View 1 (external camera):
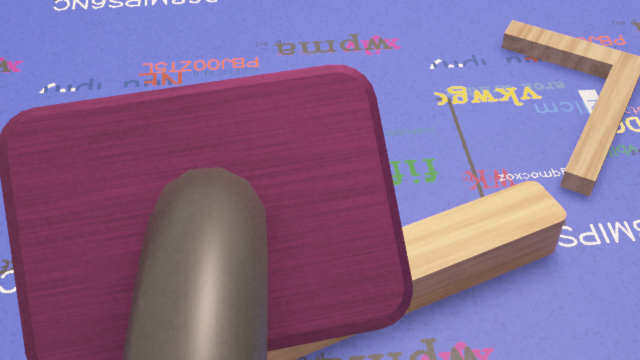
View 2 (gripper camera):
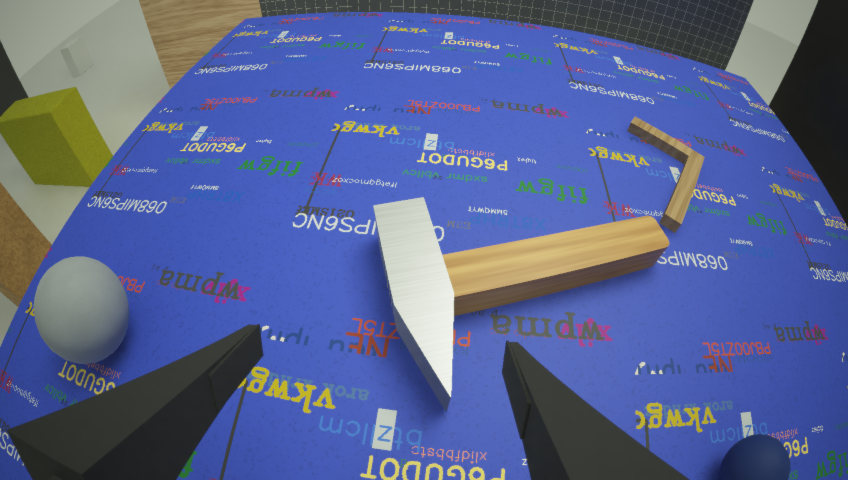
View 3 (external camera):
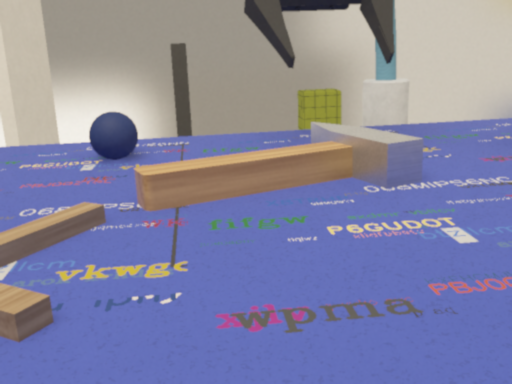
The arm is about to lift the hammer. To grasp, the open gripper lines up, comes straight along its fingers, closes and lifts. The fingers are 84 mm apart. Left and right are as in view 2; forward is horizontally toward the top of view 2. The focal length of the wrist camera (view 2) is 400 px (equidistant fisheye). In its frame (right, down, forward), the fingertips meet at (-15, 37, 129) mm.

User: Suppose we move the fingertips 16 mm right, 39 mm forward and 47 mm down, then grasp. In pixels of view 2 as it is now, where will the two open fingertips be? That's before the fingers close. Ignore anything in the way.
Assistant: (338, 306) and (509, 315)

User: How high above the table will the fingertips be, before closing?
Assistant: 34 mm

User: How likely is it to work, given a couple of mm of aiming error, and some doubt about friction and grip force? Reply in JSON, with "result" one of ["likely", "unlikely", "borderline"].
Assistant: {"result": "unlikely"}

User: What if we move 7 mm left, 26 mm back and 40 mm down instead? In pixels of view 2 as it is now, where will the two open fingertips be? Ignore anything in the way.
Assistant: (269, 432) and (471, 451)
